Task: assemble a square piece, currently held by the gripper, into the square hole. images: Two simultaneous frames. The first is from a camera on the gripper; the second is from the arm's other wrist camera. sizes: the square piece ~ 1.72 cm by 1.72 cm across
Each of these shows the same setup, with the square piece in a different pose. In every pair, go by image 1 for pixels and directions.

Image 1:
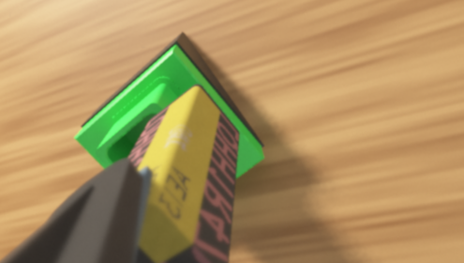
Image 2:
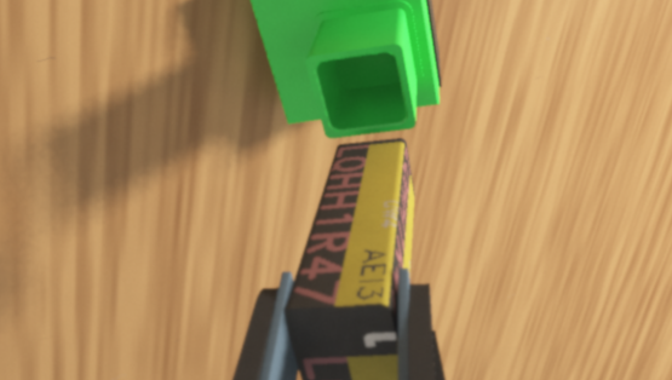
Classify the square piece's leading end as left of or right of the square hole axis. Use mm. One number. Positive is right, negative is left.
+8.7
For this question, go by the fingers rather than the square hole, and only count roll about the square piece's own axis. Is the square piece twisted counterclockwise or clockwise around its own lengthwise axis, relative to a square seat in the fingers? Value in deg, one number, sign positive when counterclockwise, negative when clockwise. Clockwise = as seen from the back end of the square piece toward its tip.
+4.0
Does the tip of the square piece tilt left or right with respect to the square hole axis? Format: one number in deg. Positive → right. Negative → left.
+2.8
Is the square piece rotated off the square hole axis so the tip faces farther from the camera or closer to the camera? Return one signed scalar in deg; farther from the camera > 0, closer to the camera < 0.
-5.1

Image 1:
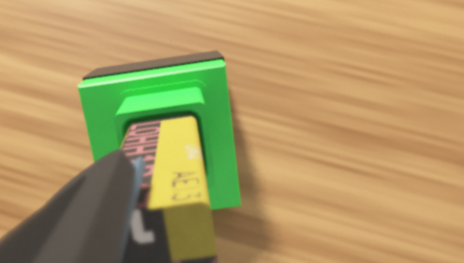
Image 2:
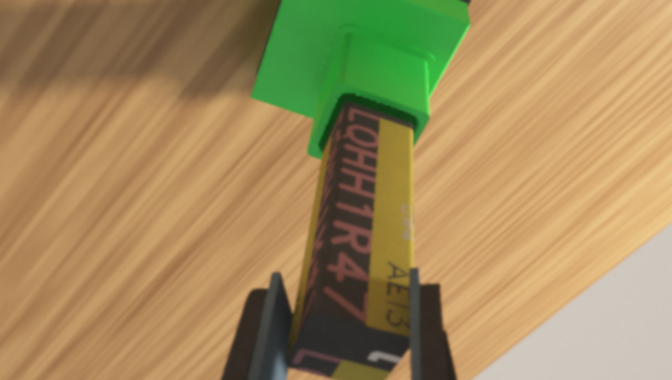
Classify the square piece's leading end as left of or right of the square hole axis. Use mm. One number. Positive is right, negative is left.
+0.3
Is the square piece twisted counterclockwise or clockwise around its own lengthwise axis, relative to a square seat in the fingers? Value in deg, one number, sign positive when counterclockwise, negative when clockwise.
-27.3
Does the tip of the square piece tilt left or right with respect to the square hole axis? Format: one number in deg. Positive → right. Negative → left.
0.0
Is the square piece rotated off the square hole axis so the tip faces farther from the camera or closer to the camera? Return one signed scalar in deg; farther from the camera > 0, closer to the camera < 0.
0.0

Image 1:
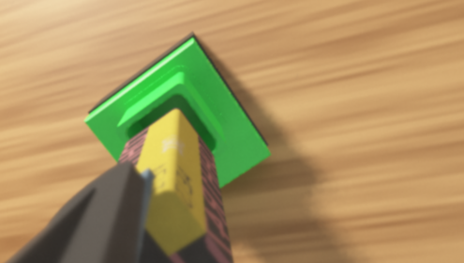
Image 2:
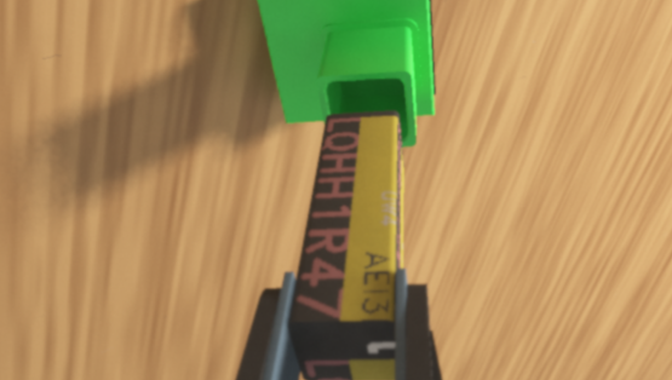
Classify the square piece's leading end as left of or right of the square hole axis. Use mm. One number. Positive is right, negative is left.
0.0
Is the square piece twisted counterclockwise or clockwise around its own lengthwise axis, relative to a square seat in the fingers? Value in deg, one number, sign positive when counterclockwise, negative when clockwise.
0.0
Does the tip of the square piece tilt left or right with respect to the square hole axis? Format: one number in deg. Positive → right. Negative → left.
0.0
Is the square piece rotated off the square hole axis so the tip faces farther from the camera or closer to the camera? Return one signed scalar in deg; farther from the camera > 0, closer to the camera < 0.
0.0

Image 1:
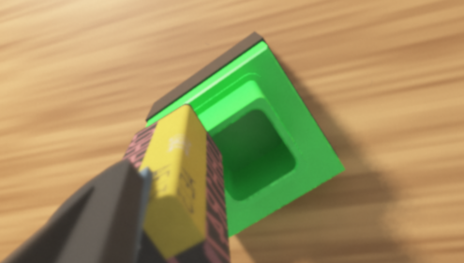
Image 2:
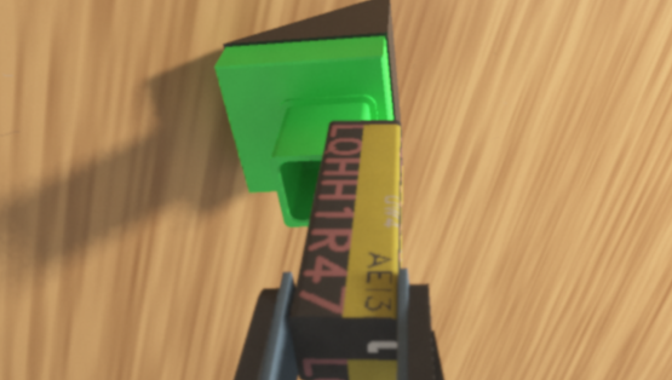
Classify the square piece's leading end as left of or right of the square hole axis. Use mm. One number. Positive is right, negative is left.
-17.9
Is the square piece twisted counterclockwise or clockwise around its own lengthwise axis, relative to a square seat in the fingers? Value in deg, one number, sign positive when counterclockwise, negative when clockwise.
-3.2
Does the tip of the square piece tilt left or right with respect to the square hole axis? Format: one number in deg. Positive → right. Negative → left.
0.0
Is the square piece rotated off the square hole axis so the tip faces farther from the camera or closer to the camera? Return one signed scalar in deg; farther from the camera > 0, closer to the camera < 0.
0.0
